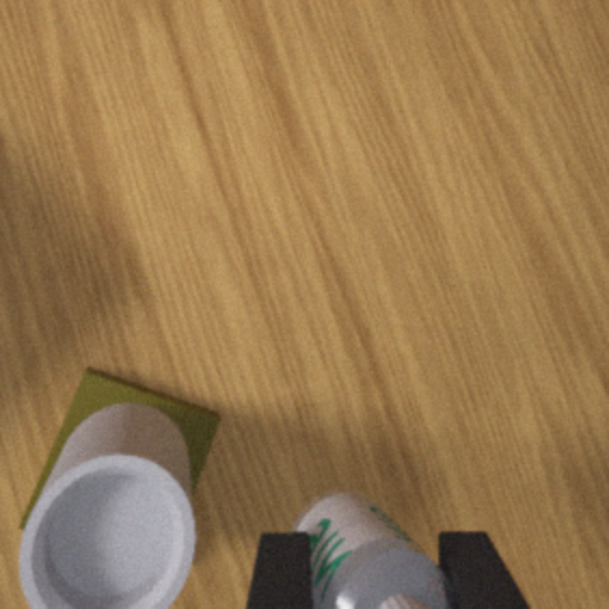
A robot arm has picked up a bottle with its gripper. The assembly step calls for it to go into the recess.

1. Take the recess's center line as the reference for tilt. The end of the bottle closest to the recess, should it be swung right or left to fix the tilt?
It should be swung right.

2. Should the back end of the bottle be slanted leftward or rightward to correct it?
It should be slanted leftward.

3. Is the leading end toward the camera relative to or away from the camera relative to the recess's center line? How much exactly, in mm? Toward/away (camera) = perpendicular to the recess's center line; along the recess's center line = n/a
Away, 10.2 mm

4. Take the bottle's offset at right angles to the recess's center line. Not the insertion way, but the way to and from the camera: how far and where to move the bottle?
10.2 mm closer to the camera

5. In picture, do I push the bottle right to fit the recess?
No

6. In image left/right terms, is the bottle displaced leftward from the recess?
No

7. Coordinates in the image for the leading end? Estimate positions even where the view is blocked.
(336, 544)

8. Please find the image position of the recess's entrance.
(109, 547)

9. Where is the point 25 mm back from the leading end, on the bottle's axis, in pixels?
(378, 602)

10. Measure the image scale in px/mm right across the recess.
5.2

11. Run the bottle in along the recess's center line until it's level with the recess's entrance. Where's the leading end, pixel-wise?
(328, 529)
